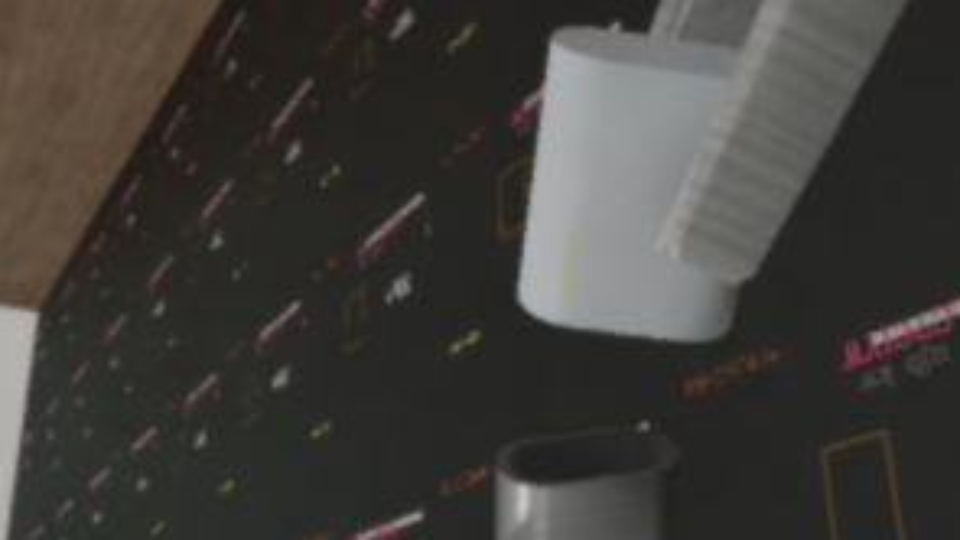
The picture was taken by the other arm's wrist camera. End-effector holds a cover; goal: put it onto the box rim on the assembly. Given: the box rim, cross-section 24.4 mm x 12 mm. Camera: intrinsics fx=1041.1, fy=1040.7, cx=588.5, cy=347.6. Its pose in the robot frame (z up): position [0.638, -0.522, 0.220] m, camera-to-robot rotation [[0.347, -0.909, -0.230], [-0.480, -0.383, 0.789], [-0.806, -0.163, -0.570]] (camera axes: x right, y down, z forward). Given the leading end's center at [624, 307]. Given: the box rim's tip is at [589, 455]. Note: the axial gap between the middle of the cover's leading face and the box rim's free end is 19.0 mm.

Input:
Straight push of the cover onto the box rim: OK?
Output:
No. Swing the cover's tail end 6 degrees to the left and 5 degrees further from the camera, pivoting on its leading end. Twist it 18 degrees anticlockwise, as seen from its tail end. Move the cover 3 mm to the left and 5 mm nearer to the camera. Then push it straight on.

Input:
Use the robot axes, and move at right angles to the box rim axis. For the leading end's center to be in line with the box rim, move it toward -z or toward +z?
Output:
+z

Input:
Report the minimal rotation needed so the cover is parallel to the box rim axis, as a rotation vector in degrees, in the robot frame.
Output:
[-3, -3, 7]

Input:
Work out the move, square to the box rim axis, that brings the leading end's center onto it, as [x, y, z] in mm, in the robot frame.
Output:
[-2.0, -2.8, 5.3]

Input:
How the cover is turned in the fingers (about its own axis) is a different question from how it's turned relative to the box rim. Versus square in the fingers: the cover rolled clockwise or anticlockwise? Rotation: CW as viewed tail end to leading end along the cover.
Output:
clockwise

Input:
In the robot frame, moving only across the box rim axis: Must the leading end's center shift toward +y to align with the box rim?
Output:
no

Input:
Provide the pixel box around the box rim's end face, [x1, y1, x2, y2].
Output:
[497, 426, 679, 487]

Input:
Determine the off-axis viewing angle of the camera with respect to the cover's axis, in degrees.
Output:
63

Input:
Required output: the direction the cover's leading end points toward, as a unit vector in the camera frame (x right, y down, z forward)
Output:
[-0.15, 0.86, 0.49]

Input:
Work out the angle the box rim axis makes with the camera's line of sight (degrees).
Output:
60

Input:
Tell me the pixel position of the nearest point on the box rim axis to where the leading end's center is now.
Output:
[596, 321]

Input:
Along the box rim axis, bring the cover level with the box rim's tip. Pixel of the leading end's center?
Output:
[616, 436]
